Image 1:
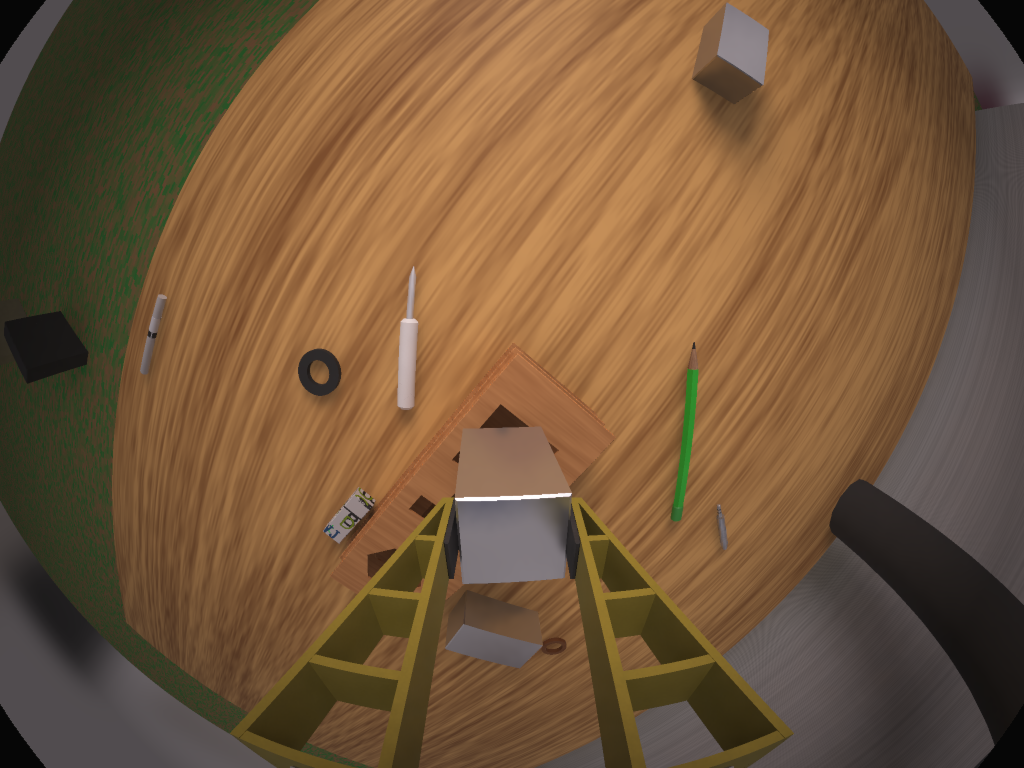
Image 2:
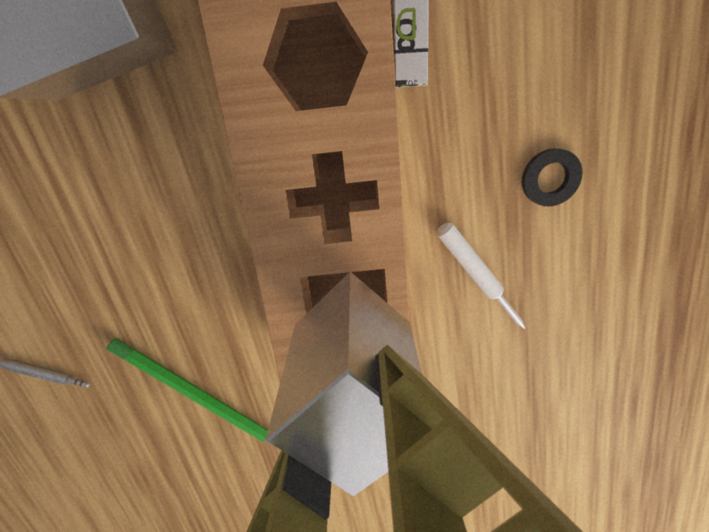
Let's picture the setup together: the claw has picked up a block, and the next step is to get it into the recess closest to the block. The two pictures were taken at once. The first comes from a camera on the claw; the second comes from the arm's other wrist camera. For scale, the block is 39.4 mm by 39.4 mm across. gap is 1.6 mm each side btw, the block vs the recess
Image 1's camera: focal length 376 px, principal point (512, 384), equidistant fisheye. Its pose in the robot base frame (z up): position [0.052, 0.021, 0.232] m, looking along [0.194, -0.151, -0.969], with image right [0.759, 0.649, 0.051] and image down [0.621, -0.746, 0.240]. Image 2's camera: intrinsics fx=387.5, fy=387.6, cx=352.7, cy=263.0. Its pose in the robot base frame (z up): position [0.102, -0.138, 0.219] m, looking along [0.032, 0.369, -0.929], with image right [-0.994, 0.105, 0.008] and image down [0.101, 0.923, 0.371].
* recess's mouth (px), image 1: (505, 455)
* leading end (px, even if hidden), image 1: (502, 462)
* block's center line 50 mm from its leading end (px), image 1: (509, 514)
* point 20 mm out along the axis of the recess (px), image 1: (506, 472)
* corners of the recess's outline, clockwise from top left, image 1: (500, 404), (559, 450), (509, 501), (451, 460)
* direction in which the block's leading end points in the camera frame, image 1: [-0.08, -0.22, 0.97]
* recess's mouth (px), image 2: (346, 310)
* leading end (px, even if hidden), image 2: (352, 322)
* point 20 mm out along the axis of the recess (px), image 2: (346, 331)
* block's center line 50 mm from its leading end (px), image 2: (351, 396)
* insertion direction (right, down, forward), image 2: [-0.01, -0.37, 0.93]
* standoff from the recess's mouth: 12.4 mm
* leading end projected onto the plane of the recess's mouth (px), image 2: (351, 310)
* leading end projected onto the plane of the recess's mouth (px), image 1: (501, 452)
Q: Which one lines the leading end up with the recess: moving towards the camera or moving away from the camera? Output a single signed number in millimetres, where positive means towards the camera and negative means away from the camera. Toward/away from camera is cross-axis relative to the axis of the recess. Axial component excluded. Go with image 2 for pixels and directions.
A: -0.2
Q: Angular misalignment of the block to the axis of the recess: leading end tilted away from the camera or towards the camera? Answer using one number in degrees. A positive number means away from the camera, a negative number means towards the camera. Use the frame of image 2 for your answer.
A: -2
